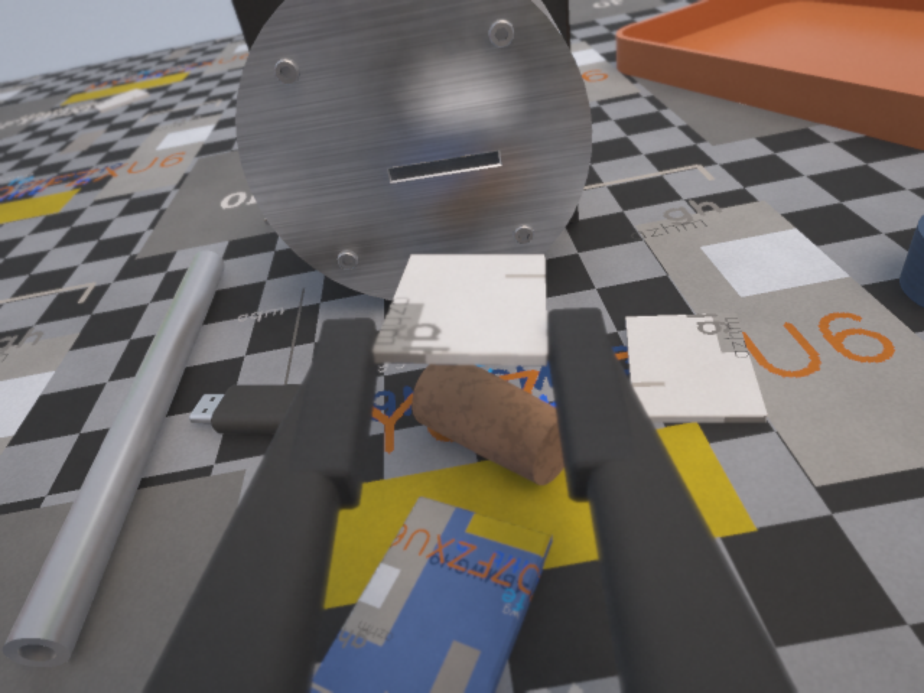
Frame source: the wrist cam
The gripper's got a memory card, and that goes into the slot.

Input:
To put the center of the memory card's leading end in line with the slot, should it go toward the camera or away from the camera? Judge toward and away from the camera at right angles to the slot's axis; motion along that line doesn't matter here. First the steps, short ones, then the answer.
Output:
Leading end at (477, 259), slot at (444, 166)
Gap along the axis ≈ 36.2 mm
Pushed straight in, it lands at (473, 176)
Its miss has a component of 9.9 px away from the camera
Scale that way ≈ 4.25 px/mm
Offset = 9.9 / 4.25 = 2.3 mm
Answer: Toward

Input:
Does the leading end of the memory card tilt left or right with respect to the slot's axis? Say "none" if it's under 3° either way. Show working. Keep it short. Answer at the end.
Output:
Leading end at (477, 259)
30 mm back along its center line: (460, 351)
If it were straight, that would be at (482, 369)
The difference has a component of 22.8 px left
At about 7.09 px/mm, that's 22.8 / 7.09 = 3.2 mm
Its rear end leans asin(3.2 / 30) = 6° that way, so its leading end points right
Answer: Right

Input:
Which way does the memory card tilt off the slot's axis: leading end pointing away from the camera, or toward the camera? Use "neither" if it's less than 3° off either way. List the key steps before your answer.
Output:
Leading end at (477, 259)
30 mm back along its center line: (460, 351)
If it were straight, that would be at (482, 369)
The difference has a component of 16.6 px toward the camera
At about 5.42 px/mm, that's 16.6 / 5.42 = 3.1 mm
Its rear end leans asin(3.1 / 30) = 6° that way, so its leading end points away from the camera
Answer: Away

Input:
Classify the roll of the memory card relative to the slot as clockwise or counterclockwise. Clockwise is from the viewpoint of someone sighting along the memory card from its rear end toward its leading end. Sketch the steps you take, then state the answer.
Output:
Across its leading end, its midline runs from (411, 259) to (544, 259)
Matched to the slot, that would run from (412, 266) to (544, 253)
So it's rolled about 6° clockwise
Answer: Clockwise

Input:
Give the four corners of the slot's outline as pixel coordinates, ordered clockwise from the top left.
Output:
(388, 169), (498, 151), (500, 164), (391, 181)

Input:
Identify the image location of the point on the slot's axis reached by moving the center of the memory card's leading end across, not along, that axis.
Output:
(440, 248)
